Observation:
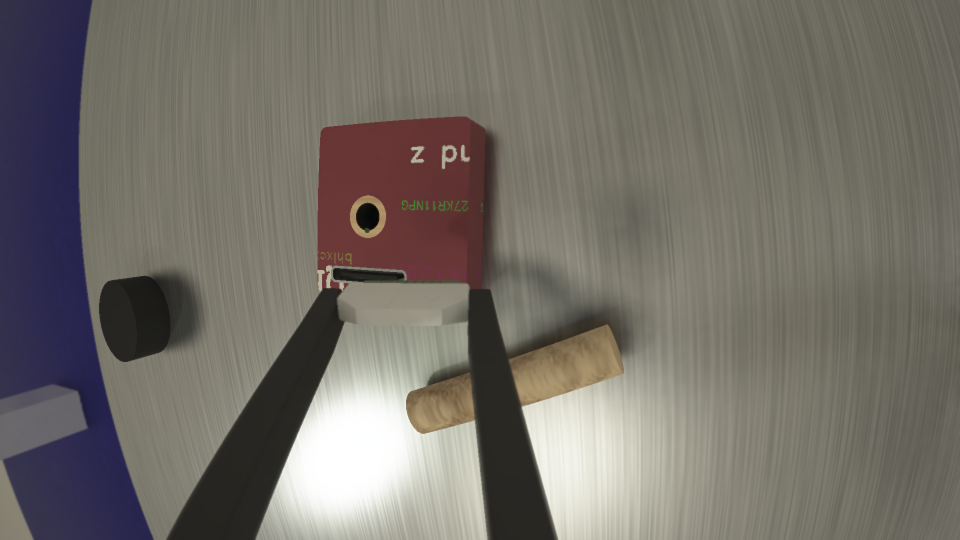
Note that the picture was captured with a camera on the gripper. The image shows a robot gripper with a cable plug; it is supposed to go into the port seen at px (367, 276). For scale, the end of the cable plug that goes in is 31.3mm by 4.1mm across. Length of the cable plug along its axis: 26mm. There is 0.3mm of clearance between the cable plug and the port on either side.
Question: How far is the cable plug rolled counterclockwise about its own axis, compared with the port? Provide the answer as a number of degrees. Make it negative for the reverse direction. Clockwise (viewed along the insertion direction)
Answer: 0
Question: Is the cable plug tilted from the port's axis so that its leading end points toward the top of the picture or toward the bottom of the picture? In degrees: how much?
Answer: up, 14°
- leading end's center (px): (411, 286)
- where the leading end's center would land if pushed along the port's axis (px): (436, 279)
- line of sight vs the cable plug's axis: 20°
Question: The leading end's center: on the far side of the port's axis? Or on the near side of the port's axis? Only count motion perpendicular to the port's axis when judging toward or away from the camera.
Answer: near side
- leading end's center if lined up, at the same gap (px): (336, 282)
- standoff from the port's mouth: 21 mm
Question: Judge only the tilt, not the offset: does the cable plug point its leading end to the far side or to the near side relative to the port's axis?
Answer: far side
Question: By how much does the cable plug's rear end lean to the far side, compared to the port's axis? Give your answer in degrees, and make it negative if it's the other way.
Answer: -15
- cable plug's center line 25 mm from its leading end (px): (399, 315)
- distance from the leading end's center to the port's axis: 29 mm
